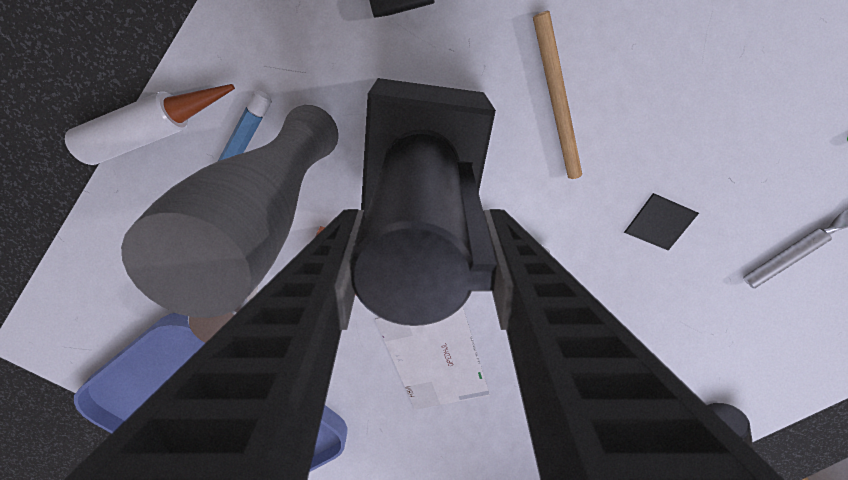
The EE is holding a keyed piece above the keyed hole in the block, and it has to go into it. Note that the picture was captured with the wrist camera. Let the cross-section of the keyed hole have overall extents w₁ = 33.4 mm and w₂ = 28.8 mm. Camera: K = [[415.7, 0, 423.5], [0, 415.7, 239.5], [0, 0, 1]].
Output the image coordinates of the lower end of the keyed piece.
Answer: [420, 170]
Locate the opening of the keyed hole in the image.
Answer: [421, 167]
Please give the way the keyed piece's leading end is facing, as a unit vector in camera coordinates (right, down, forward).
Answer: [0.02, -0.48, 0.88]
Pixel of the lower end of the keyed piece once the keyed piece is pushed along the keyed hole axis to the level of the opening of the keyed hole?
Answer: [421, 163]
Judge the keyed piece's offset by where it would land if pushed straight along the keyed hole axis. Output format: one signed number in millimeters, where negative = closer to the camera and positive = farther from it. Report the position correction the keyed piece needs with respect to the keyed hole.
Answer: 1.7
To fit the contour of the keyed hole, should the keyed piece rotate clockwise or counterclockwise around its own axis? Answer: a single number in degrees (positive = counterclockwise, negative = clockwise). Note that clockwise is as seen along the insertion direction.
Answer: -7.2
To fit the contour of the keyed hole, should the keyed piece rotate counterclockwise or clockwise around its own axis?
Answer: Clockwise
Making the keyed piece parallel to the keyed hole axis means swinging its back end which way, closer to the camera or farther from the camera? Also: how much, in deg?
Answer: Farther, 0.8°
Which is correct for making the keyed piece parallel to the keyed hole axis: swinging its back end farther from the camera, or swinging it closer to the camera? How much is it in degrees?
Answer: Farther, 0.8°
